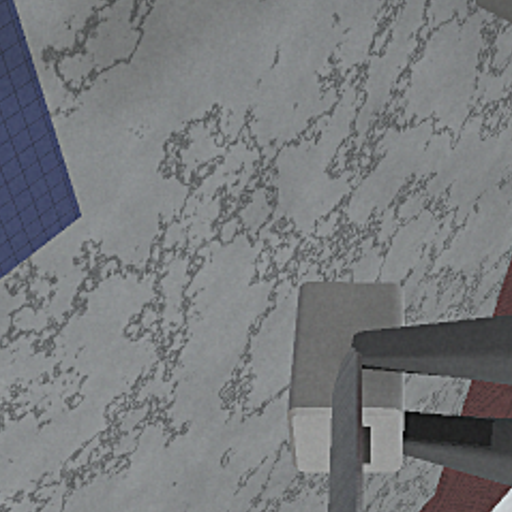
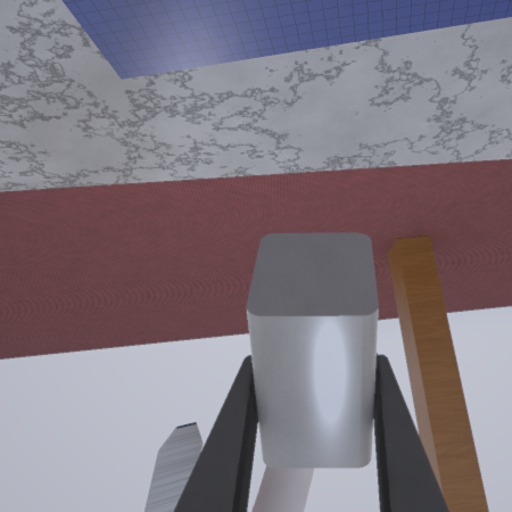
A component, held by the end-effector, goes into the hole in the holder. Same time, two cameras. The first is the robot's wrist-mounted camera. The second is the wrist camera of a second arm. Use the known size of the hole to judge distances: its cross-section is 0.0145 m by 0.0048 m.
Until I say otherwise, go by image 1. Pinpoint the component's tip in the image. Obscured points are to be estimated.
[347, 355]
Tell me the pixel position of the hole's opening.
[360, 445]
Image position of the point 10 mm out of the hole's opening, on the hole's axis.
[359, 478]
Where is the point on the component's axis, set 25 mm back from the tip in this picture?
[346, 417]
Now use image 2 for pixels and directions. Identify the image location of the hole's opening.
[319, 431]
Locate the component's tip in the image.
[186, 425]
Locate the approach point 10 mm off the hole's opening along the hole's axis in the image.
[319, 458]
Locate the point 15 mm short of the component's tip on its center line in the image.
[176, 465]
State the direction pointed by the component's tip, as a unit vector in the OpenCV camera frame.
[0.29, -0.86, -0.42]
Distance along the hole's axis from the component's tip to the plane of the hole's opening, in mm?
0.8 mm
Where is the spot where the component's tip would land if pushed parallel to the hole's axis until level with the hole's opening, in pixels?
[186, 422]
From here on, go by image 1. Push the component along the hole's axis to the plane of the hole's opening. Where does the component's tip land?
[347, 352]
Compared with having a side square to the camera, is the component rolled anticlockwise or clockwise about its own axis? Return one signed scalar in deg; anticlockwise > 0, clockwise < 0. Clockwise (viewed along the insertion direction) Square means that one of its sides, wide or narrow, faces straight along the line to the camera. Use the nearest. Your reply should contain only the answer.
-27
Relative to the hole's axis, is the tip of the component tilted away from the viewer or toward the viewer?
away
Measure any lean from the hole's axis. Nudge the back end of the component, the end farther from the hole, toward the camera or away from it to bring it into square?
Away from it
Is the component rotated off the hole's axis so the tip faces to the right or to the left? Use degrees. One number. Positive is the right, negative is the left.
-1
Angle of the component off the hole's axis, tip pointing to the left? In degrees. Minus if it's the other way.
1
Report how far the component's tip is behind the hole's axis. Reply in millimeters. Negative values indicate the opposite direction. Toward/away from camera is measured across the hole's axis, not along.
-31.8
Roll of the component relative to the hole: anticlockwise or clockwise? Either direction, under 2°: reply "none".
clockwise
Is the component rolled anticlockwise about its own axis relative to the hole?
no
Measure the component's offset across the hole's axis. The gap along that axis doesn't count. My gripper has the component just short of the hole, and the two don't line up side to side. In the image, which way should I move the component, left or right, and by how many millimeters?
Right, 3.9 mm
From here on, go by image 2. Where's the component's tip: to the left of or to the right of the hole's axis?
left
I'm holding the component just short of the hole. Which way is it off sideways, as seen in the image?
Left.
